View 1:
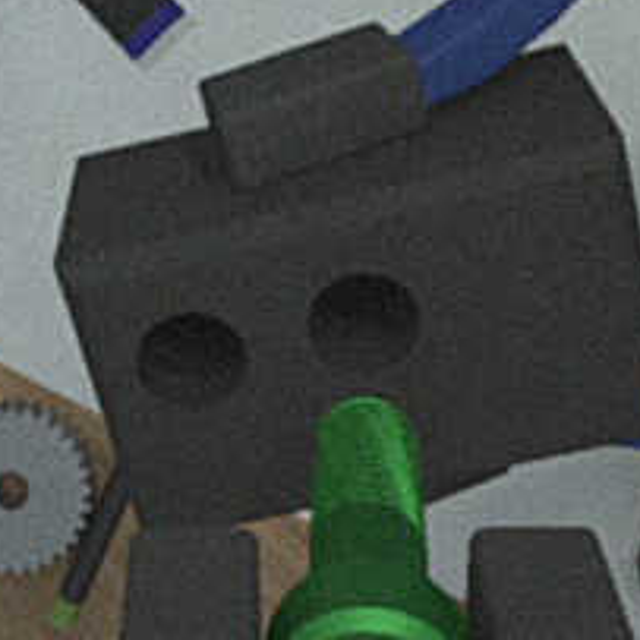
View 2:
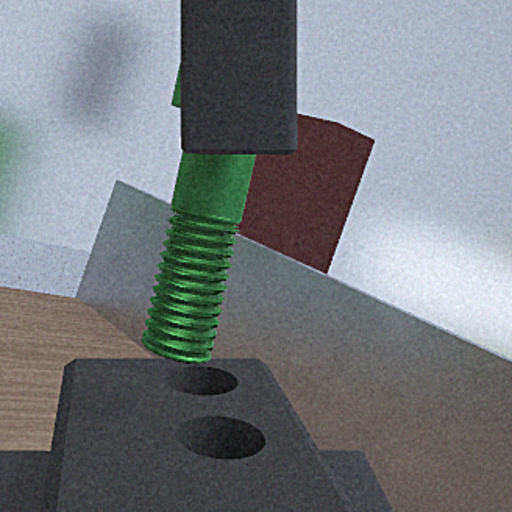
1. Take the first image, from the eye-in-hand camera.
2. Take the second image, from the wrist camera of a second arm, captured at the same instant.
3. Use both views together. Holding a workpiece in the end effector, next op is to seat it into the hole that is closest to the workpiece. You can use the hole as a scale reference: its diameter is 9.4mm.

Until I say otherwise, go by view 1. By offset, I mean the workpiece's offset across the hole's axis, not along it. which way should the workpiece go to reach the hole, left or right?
right
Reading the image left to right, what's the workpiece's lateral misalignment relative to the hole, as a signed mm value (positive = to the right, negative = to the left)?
-1 mm
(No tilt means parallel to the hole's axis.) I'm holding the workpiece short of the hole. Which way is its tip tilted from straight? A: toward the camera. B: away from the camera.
B
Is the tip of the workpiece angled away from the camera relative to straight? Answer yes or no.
yes
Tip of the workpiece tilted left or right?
Right
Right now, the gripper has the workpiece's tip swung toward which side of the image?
Right
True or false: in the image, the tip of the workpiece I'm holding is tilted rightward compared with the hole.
True
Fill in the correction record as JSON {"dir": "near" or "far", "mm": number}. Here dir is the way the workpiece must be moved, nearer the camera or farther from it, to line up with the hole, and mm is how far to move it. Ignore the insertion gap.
{"dir": "near", "mm": 5}
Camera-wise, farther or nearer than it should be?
Farther
